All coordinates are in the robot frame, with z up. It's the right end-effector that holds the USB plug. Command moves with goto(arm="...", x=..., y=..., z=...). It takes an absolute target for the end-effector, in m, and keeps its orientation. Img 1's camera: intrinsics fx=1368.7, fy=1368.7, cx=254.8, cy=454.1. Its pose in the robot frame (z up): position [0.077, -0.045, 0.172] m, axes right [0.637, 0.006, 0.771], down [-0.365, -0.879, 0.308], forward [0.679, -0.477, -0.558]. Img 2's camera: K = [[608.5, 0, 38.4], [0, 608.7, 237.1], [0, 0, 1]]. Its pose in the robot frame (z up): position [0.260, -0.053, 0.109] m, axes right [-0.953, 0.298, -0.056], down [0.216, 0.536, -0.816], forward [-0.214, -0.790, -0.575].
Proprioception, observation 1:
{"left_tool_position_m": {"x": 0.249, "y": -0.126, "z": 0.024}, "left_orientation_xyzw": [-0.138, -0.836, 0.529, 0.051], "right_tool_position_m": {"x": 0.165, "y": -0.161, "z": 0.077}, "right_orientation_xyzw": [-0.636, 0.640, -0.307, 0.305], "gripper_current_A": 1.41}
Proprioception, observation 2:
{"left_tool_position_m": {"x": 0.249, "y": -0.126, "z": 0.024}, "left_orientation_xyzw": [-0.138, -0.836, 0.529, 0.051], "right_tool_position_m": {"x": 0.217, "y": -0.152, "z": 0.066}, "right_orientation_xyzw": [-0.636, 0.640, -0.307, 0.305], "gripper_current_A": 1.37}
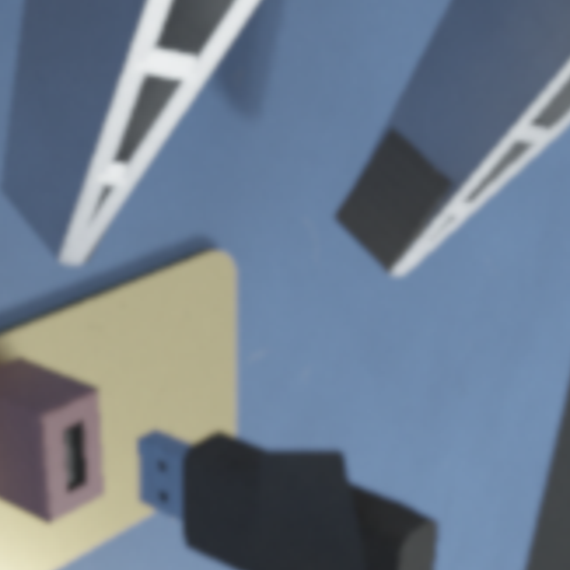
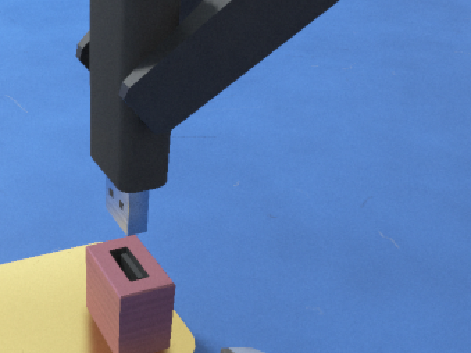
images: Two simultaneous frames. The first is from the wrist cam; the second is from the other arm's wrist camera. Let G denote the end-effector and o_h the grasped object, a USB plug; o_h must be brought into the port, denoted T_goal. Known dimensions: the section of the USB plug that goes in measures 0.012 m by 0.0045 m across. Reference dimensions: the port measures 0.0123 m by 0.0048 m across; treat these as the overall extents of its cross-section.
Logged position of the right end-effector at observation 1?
{"x": 0.165, "y": -0.161, "z": 0.077}
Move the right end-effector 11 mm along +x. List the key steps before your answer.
Now at {"x": 0.217, "y": -0.152, "z": 0.066}
Move by {"x": 0.011, "y": 0.000, "z": 0.000}
x: 0.217 + 0.011 = 0.228
y: -0.152 + 0.000 = -0.152
z: 0.066 + 0.000 = 0.066
=> goto(arm="right", x=0.228, y=-0.152, z=0.066)
